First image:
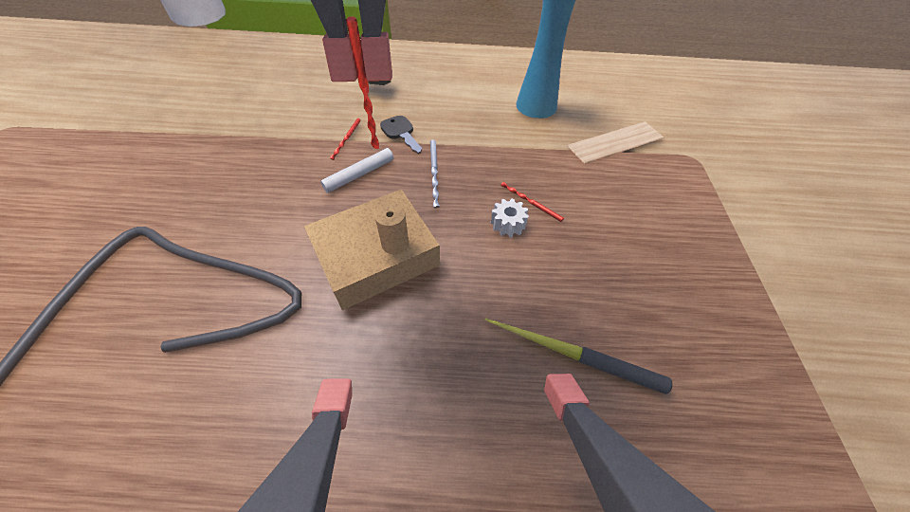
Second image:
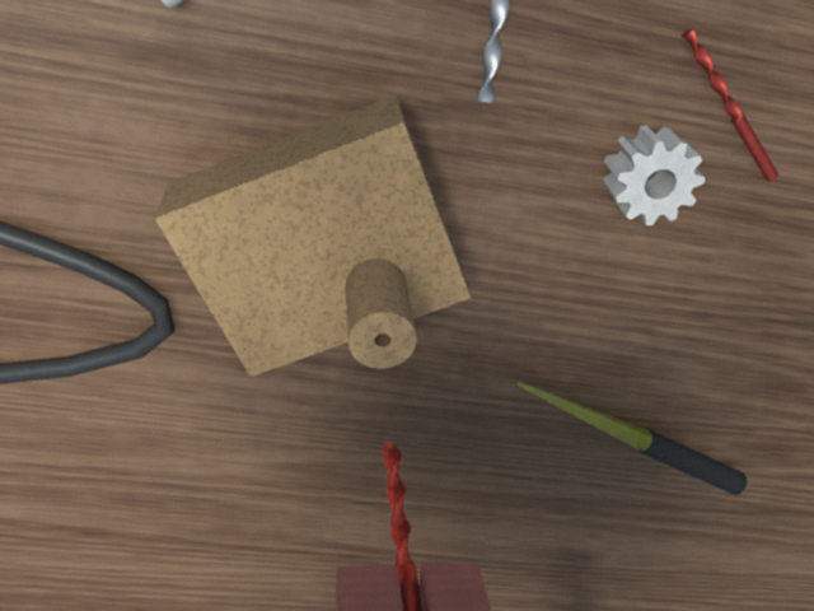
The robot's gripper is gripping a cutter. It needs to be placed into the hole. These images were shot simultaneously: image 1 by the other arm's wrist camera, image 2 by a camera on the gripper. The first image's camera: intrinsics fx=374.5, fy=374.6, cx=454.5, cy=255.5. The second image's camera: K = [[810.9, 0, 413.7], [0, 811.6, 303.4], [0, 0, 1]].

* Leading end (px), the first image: (375, 147)
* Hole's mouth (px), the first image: (389, 214)
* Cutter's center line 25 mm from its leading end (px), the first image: (365, 96)
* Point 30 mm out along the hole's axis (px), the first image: (381, 171)
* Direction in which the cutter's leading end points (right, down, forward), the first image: [-0.02, 0.58, 0.82]
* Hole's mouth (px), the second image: (382, 341)
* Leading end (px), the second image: (391, 447)
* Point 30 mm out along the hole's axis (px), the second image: (392, 423)
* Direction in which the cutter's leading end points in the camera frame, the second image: [-0.10, -0.53, 0.84]
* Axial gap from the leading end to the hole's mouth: 41.4 mm
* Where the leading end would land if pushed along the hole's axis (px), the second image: (378, 328)
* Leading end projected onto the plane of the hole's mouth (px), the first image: (387, 209)
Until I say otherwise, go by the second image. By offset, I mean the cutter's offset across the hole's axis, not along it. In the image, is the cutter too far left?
Yes
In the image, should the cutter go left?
No
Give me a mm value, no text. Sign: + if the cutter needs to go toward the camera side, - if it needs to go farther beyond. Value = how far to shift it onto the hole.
-3.6
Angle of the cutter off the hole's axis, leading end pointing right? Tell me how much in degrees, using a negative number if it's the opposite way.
0
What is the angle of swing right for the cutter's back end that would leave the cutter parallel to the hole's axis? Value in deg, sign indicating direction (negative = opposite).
0
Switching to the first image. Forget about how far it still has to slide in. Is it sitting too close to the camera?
No
